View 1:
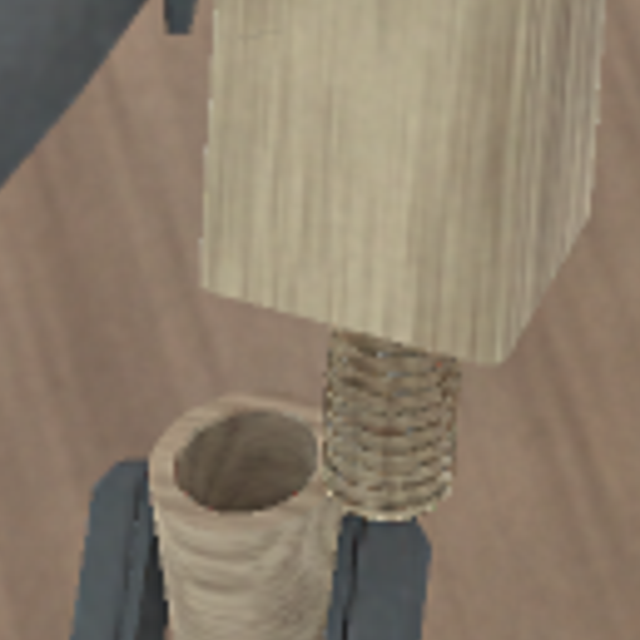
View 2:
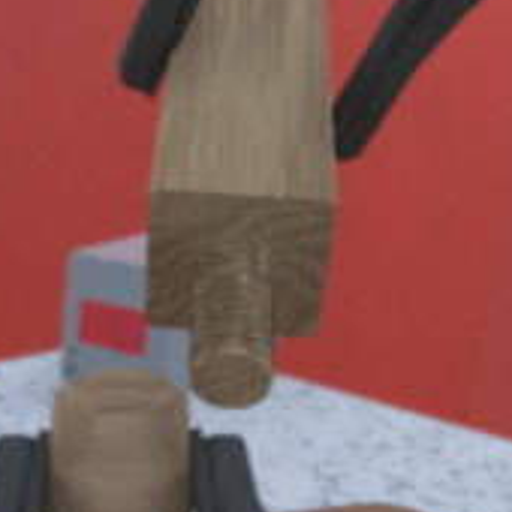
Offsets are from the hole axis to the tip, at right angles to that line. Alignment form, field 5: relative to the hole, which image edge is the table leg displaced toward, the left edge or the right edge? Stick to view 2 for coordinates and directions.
Right edge
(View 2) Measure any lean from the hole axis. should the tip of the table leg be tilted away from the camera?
yes
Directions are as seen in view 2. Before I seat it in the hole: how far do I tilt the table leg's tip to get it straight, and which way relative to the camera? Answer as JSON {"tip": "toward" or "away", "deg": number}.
{"tip": "away", "deg": 8}
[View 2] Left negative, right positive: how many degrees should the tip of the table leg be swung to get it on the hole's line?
5°
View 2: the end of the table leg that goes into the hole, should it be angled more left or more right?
right
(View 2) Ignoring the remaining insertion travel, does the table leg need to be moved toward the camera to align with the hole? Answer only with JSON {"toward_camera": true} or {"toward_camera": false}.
{"toward_camera": false}
